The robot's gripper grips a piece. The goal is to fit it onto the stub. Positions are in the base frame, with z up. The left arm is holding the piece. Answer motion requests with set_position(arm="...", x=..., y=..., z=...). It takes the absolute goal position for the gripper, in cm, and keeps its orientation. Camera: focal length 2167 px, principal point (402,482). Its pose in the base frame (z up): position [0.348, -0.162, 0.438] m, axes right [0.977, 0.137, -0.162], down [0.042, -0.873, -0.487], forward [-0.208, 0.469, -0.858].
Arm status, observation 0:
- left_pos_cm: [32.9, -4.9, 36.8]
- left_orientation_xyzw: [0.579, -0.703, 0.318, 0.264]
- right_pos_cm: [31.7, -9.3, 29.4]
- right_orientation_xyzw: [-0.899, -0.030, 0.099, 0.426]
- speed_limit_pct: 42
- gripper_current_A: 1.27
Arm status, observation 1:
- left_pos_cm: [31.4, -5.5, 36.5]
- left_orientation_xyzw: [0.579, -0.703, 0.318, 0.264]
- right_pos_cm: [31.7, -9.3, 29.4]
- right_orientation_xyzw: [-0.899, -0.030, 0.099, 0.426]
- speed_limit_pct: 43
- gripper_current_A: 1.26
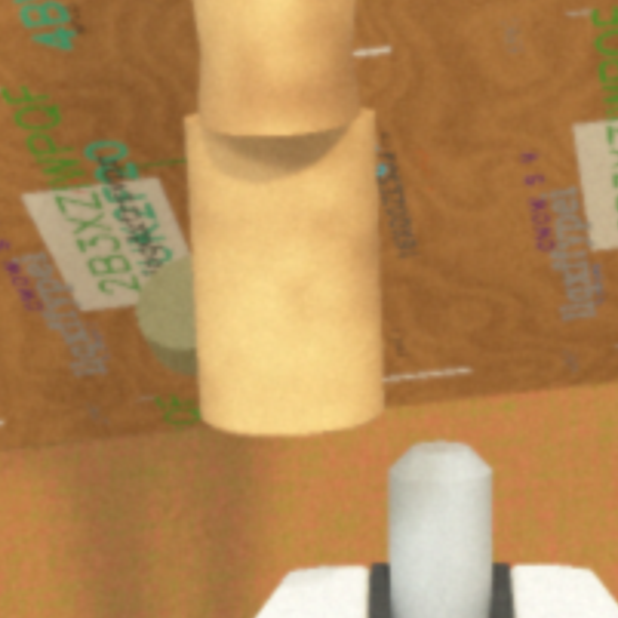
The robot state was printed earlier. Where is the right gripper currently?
[31.7, -9.3, 29.4]

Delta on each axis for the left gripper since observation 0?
[-1.5, -0.6, -0.3]

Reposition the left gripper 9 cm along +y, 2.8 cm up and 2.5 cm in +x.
set_position(arm="left", x=33.9, y=3.5, z=39.3)
